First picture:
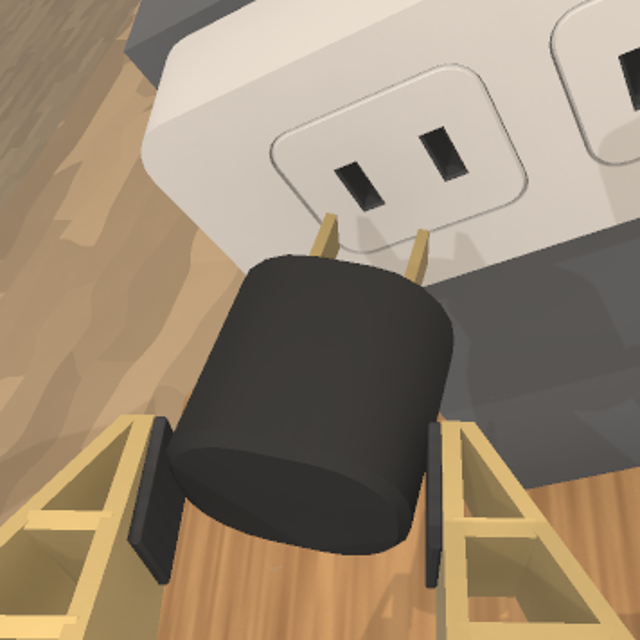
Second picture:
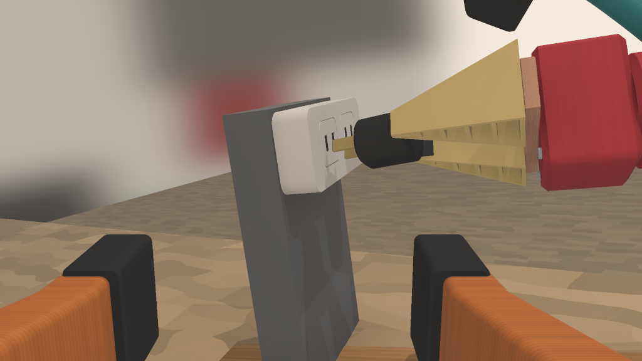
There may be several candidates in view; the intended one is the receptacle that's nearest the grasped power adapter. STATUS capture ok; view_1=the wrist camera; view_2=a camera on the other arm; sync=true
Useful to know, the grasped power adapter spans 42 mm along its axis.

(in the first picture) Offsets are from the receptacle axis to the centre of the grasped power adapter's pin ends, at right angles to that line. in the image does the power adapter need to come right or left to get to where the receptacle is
right
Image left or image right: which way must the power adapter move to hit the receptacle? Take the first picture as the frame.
Image right
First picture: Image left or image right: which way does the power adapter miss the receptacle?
Image left
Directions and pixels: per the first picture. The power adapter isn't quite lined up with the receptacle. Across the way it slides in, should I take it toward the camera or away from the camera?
toward
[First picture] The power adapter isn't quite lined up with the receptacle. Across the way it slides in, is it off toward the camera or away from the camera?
away
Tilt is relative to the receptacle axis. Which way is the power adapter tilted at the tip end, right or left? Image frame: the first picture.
Right
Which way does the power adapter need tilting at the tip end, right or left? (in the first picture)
Left
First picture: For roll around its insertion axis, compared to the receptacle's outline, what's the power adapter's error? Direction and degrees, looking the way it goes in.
Clockwise 28°
